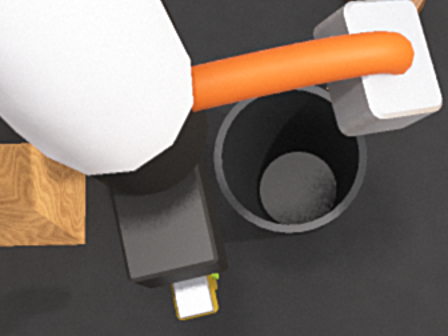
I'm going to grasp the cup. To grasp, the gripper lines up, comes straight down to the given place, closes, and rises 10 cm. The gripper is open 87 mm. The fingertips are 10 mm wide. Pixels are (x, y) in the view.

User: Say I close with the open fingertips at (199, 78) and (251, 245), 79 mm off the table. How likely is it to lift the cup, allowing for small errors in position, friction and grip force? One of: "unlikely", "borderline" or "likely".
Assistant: unlikely
